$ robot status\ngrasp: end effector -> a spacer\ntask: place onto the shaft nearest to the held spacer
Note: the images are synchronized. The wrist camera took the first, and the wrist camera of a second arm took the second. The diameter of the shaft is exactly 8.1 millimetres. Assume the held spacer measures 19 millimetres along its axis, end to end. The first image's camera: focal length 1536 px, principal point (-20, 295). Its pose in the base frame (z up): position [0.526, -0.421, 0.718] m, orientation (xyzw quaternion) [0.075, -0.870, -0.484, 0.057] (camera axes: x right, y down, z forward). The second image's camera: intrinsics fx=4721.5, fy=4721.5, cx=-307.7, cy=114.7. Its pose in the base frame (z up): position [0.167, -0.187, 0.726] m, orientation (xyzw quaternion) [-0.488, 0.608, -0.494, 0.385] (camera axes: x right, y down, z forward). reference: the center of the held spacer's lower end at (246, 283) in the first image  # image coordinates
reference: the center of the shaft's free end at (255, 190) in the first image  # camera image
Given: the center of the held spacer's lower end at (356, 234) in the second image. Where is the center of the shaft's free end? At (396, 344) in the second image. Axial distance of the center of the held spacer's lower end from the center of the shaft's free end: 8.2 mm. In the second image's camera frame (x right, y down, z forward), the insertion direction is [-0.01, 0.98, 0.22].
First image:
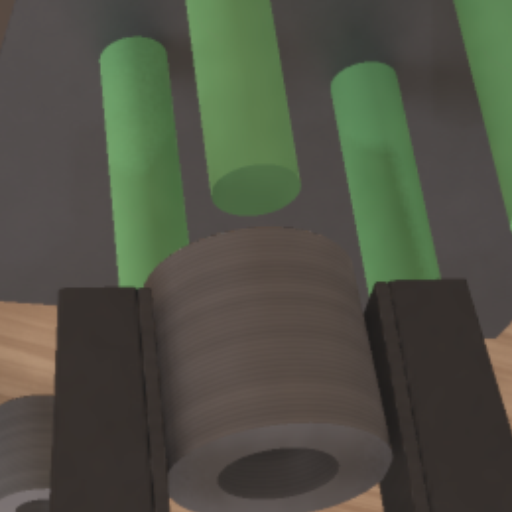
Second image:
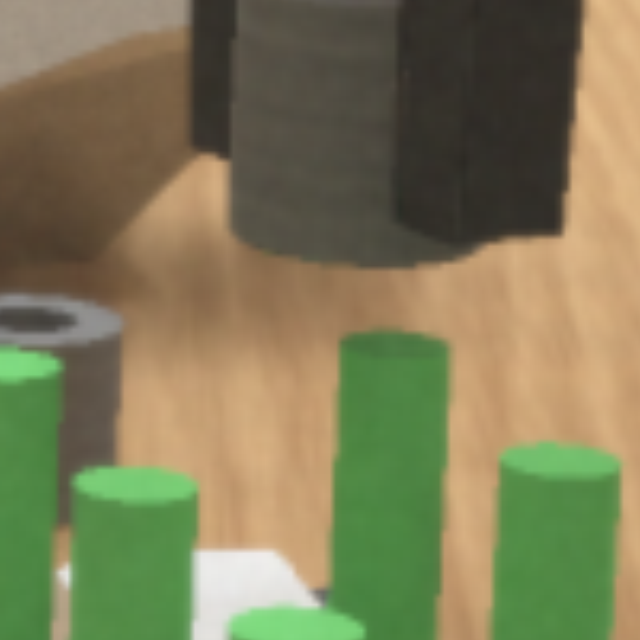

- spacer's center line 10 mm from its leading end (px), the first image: (262, 381)
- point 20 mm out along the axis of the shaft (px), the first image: (284, 383)
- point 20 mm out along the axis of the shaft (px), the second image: (409, 75)
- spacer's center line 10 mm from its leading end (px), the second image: (364, 99)
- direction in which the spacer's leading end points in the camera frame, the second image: [-0.02, 0.97, 0.24]
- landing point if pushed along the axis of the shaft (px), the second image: (351, 343)
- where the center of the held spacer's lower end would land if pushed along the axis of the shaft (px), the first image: (236, 208)

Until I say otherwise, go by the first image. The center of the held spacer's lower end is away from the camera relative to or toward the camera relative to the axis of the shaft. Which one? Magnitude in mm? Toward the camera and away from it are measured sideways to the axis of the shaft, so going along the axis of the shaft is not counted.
2.5 mm away

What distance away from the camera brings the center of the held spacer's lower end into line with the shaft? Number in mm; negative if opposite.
-2.5
